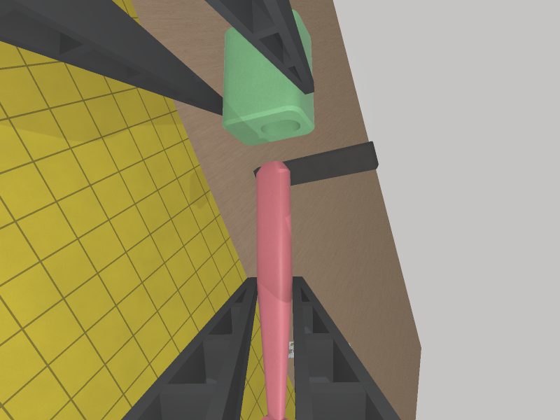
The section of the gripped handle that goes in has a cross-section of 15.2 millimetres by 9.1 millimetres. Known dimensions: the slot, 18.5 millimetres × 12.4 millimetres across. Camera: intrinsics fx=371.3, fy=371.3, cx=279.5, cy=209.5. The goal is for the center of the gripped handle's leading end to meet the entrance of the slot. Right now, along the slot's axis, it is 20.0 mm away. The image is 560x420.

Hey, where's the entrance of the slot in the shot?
(280, 127)
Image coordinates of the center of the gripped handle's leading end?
(272, 163)
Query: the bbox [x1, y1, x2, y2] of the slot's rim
[260, 119, 300, 135]
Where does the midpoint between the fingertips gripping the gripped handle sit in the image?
(275, 282)
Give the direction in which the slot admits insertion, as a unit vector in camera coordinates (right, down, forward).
[-0.01, -0.97, 0.26]
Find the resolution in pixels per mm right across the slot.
2.2
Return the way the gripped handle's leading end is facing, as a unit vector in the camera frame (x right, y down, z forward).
[-0.02, -0.98, 0.18]
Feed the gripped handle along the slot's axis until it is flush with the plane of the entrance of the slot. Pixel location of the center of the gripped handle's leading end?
(272, 120)
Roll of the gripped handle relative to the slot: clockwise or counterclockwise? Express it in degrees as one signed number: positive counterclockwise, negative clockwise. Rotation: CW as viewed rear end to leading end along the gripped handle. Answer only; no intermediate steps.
+9
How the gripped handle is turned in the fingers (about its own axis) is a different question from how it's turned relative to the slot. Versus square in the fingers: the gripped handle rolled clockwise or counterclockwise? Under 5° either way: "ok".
Counterclockwise
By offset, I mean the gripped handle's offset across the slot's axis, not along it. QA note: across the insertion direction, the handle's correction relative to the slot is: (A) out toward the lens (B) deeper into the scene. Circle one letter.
B
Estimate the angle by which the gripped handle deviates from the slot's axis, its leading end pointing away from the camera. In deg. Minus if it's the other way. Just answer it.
-5
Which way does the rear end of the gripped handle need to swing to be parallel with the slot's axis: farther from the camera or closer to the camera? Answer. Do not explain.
Closer
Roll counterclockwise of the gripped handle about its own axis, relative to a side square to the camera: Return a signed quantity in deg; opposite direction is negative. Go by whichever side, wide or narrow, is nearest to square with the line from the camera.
+34
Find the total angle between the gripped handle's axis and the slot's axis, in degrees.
5
